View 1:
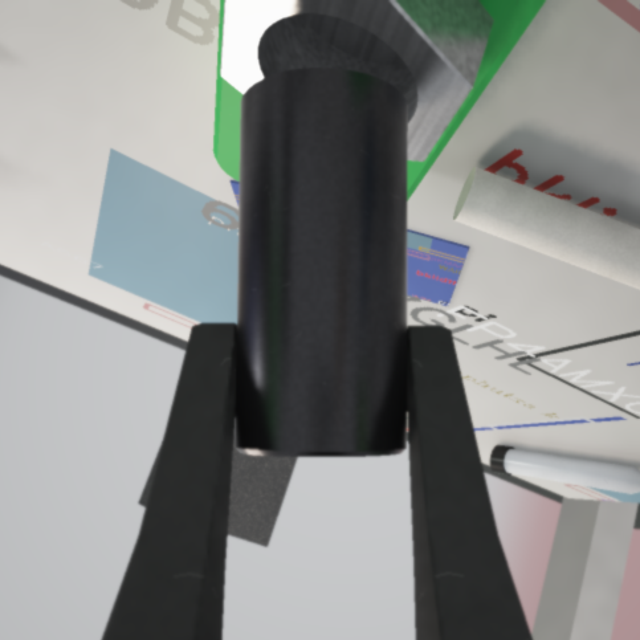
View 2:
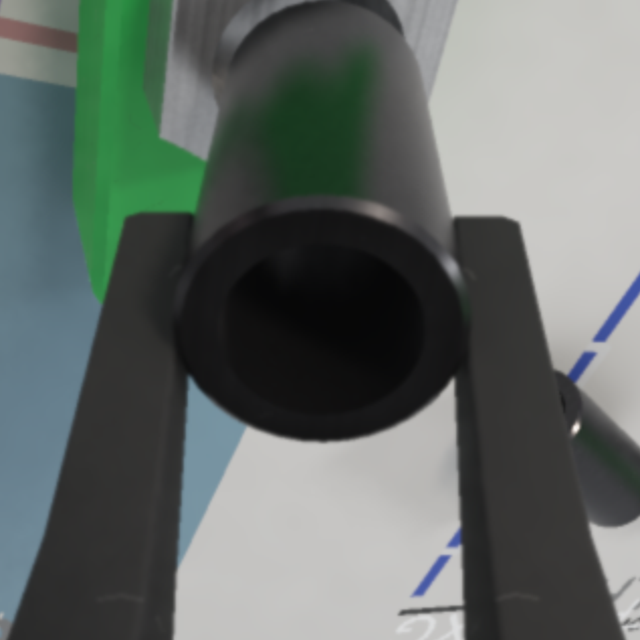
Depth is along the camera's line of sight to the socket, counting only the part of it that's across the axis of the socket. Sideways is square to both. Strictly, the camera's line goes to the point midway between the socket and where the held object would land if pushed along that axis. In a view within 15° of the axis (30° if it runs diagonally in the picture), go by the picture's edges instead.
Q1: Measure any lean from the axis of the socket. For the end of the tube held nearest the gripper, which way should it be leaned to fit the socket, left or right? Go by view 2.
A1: right
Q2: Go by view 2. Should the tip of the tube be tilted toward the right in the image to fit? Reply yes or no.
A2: no
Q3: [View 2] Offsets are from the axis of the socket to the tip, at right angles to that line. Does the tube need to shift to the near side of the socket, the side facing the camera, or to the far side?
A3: near
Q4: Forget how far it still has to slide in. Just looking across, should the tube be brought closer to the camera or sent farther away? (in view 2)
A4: closer
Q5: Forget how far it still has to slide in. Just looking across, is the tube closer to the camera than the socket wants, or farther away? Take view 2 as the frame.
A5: farther away
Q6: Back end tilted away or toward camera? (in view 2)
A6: toward
